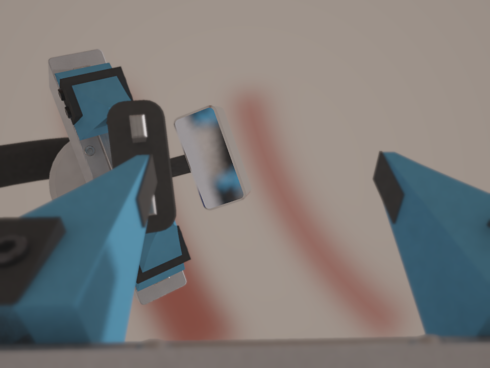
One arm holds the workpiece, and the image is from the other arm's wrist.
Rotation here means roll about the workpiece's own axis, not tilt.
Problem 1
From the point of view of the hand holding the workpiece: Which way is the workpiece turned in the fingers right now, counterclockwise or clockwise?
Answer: Counterclockwise
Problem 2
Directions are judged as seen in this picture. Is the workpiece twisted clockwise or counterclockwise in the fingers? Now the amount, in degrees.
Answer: 12.8° clockwise
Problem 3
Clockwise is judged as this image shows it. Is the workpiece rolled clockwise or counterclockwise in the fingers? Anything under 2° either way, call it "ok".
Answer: Clockwise
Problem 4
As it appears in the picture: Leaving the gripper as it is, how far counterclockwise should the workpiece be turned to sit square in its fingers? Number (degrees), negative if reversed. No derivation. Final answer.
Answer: 12.8
